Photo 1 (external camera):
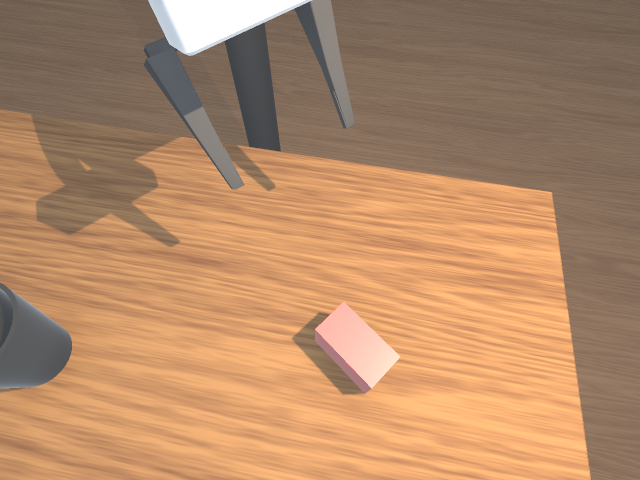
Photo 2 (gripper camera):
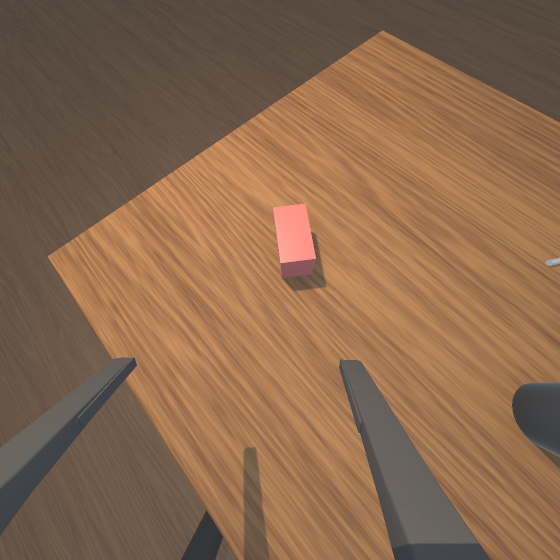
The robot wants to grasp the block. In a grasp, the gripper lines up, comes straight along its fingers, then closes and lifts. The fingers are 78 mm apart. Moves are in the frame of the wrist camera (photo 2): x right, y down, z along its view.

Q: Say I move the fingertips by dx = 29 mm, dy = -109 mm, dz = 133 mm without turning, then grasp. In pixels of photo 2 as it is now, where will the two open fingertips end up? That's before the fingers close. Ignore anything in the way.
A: [253, 200] and [333, 199]

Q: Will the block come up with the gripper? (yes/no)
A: no

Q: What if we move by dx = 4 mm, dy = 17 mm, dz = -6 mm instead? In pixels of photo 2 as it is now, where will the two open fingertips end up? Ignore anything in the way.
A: [137, 413] and [355, 417]

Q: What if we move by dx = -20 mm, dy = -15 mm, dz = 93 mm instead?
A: [185, 301] and [283, 301]
